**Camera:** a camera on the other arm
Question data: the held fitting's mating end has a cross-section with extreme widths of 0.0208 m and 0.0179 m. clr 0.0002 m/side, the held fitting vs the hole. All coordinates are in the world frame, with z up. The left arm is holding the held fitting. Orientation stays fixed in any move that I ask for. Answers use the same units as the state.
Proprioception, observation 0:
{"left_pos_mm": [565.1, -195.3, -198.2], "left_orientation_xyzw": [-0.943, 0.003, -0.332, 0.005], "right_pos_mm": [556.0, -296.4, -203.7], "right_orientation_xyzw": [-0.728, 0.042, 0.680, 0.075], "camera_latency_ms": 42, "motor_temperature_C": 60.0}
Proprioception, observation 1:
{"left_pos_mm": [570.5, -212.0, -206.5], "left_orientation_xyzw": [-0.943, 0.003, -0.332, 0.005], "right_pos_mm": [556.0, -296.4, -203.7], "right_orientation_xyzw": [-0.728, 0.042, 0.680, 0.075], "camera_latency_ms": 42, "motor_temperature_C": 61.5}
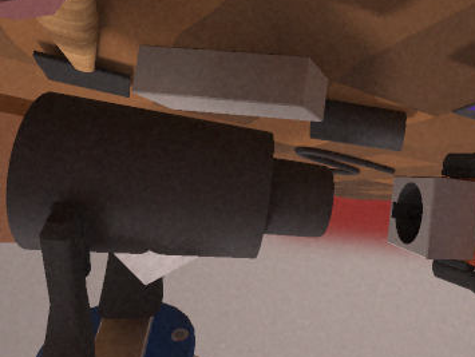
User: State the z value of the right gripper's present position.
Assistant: -203.7 mm

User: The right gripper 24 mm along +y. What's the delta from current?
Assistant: [0.0, 24.0, 0.0]

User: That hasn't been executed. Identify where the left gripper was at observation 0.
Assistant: [565.1, -195.3, -198.2]

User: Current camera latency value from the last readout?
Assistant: 42 ms
